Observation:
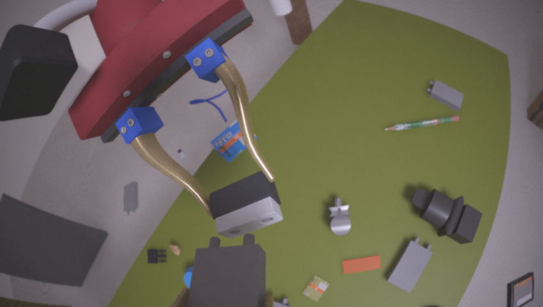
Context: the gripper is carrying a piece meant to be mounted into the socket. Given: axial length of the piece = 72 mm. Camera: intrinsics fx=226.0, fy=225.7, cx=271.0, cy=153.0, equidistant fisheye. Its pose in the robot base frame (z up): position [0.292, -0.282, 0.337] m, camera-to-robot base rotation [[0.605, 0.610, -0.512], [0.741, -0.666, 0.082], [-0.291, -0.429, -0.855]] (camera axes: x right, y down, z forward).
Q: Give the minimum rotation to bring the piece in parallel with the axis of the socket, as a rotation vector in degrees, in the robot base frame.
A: [4, 13, 10]
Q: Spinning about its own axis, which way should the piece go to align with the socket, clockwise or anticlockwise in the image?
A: It should go anticlockwise.
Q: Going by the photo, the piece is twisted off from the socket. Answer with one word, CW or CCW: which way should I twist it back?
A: CCW
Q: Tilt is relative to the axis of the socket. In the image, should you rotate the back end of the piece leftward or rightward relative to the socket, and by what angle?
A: Rightward, 14.2°
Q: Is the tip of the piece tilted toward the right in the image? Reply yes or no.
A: yes
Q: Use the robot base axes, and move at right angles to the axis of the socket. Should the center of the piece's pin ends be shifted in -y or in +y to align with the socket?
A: +y
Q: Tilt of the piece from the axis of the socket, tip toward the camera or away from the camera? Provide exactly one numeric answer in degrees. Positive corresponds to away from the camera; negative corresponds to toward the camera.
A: 8.9
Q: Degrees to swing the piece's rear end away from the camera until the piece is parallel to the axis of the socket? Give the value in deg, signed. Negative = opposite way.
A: 8.9
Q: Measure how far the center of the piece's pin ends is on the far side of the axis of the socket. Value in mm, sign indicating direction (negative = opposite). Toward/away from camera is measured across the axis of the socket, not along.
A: 2.1
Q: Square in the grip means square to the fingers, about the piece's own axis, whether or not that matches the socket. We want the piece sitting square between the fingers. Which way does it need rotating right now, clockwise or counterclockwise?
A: It needs rotating clockwise, by 13.6°.
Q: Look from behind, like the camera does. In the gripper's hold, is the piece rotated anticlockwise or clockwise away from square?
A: It's rotated anticlockwise by 13.6 degrees.
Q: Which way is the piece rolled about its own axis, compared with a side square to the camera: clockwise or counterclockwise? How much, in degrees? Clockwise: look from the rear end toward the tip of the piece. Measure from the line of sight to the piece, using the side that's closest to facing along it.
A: 26.3 deg counterclockwise
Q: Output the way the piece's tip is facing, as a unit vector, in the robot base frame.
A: [-0.79, 0.50, -0.35]
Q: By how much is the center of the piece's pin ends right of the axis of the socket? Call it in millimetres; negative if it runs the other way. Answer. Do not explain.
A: -12.0
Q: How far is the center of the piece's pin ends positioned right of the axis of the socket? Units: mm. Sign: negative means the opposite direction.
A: -12.0
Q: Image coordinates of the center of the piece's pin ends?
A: [231, 237]
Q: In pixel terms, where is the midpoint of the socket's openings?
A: [250, 227]
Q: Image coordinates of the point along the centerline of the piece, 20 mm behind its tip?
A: [228, 268]
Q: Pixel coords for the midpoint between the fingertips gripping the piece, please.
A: [227, 297]
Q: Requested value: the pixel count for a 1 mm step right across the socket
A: 1.7
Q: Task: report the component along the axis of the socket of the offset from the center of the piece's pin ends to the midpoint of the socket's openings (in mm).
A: 3.4
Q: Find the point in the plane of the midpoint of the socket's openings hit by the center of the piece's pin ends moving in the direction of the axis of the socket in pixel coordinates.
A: [230, 232]
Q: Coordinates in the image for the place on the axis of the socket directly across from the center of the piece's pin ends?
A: [251, 232]
